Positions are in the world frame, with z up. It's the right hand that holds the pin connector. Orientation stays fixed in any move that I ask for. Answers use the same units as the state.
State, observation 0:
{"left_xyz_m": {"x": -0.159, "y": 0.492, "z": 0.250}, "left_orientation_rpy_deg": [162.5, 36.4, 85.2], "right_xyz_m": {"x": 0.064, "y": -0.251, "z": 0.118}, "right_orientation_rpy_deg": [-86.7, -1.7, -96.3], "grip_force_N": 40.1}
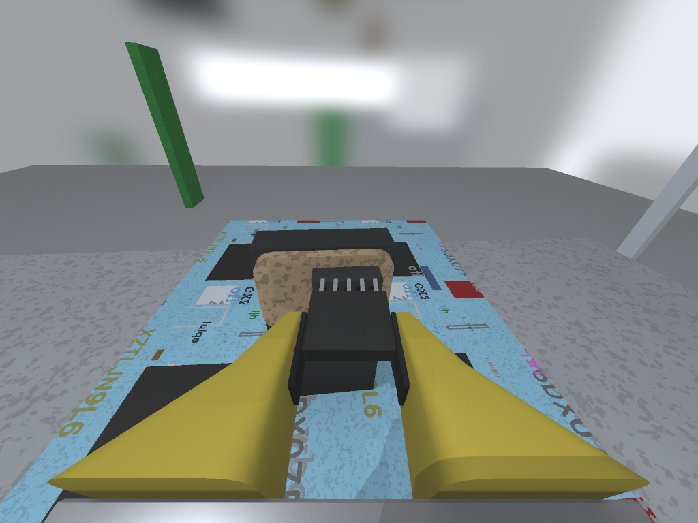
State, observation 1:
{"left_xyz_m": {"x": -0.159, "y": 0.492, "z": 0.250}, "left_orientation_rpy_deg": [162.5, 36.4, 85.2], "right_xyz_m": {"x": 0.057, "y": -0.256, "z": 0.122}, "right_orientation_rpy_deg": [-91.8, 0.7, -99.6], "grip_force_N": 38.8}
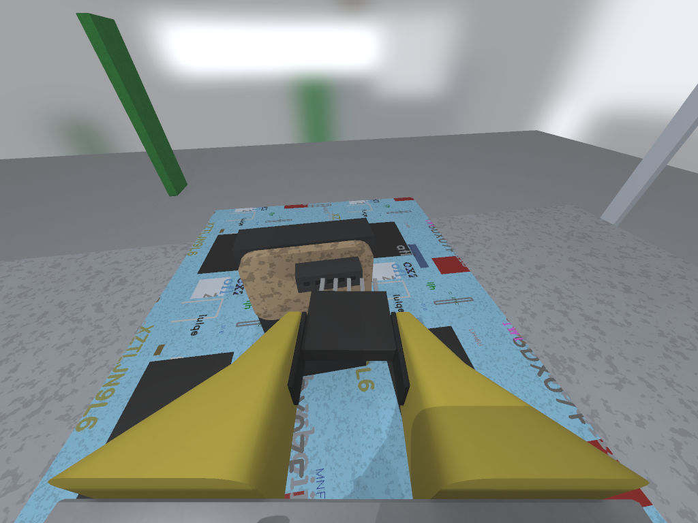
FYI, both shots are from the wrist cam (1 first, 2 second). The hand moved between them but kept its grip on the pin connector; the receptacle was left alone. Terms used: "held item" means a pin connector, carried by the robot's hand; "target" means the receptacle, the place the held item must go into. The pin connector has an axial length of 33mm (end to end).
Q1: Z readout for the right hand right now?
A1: 0.122
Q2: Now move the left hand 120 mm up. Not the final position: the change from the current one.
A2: {"x": 0.000, "y": 0.000, "z": 0.120}
